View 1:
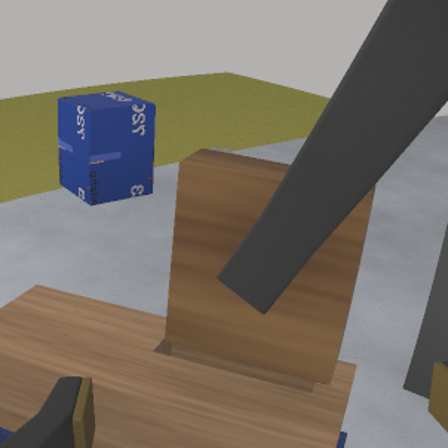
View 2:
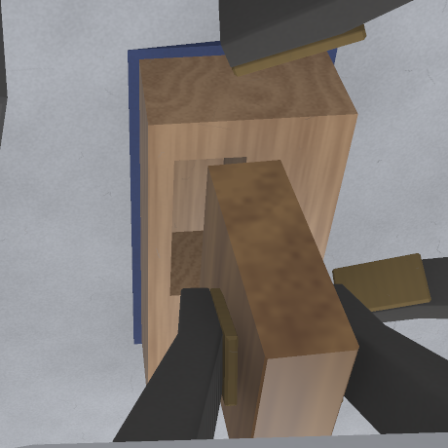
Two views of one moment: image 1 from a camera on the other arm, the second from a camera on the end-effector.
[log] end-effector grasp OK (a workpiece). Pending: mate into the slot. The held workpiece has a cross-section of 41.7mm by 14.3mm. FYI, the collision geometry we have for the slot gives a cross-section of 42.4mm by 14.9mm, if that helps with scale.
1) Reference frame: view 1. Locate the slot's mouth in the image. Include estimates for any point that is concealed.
(238, 358)

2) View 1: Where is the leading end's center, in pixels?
(253, 349)

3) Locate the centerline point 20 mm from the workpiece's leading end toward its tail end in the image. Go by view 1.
(264, 276)

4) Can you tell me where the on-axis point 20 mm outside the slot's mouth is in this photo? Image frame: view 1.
(248, 288)

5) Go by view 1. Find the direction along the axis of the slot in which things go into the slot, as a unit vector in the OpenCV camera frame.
[-0.07, 0.90, 0.43]

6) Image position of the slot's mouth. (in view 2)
(205, 232)

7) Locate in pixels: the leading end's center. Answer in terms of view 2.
(235, 238)

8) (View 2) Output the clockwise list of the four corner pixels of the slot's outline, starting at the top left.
(174, 160), (247, 156), (231, 292), (169, 295)

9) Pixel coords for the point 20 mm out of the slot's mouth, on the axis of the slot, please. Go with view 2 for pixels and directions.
(219, 301)

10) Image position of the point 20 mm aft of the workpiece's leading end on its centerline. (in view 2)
(257, 310)

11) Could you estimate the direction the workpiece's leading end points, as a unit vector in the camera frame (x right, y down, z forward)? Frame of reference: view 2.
[-0.11, -0.66, 0.74]

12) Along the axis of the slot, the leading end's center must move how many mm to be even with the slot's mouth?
7 mm

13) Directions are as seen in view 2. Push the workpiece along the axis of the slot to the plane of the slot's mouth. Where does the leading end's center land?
(230, 216)

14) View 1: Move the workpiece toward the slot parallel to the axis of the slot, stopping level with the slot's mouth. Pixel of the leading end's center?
(249, 372)

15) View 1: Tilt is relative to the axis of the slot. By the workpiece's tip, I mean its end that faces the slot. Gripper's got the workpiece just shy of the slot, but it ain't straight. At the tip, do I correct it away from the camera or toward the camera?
Toward

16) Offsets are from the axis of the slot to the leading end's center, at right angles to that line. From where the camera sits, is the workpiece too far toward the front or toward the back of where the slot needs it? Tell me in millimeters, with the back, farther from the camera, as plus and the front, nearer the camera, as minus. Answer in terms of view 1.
-6 mm

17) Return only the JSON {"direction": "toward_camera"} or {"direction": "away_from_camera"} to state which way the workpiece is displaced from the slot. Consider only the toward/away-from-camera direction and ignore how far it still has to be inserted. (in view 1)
{"direction": "toward_camera"}
